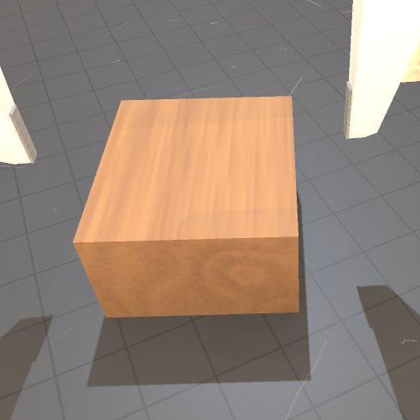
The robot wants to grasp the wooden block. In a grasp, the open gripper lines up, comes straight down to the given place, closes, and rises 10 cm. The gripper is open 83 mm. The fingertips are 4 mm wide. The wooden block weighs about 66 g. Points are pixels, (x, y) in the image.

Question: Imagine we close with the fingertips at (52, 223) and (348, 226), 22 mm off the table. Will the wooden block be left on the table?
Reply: No.
